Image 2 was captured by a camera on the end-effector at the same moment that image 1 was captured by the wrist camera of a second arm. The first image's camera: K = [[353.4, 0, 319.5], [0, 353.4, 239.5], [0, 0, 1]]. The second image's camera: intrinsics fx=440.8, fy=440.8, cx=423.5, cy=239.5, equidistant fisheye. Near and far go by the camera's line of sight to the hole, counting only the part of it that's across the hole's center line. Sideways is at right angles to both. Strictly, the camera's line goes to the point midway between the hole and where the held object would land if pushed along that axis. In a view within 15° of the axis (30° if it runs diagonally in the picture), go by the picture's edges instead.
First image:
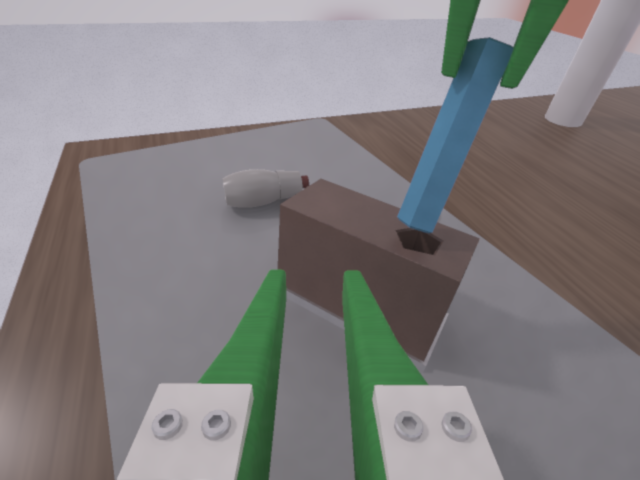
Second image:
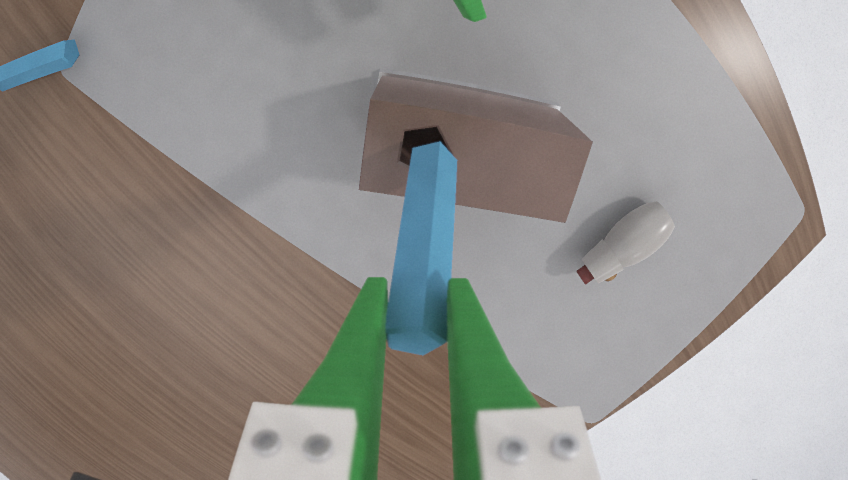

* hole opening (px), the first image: (419, 239)
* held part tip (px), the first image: (415, 226)
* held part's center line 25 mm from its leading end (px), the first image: (438, 172)
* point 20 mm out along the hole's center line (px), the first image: (432, 201)
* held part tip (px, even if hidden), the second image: (433, 157)
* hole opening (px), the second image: (423, 150)
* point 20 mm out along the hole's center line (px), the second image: (424, 169)
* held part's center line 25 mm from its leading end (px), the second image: (428, 205)
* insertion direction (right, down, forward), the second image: [0.00, -0.52, 0.86]
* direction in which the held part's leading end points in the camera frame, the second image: [0.08, -0.77, 0.63]
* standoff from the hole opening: 5.8 mm
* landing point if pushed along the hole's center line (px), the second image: (432, 152)
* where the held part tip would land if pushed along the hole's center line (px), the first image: (412, 236)

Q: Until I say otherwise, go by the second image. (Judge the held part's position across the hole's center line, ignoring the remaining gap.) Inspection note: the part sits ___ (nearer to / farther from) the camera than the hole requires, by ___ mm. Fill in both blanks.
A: Farther from, 1.0 mm

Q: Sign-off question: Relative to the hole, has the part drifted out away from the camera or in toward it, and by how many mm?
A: Out away from the camera, 1.0 mm

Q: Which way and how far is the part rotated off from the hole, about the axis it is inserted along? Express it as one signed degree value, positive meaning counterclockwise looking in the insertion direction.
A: +11°

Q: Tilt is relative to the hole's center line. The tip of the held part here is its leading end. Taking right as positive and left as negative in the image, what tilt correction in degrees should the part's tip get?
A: -6°

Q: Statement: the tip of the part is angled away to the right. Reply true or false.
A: true

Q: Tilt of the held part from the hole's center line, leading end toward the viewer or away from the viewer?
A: toward

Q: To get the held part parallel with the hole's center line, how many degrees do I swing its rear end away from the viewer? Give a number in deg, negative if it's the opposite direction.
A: -19

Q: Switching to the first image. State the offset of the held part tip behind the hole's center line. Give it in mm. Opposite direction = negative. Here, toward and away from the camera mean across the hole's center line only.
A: 0.8

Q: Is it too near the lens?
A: No
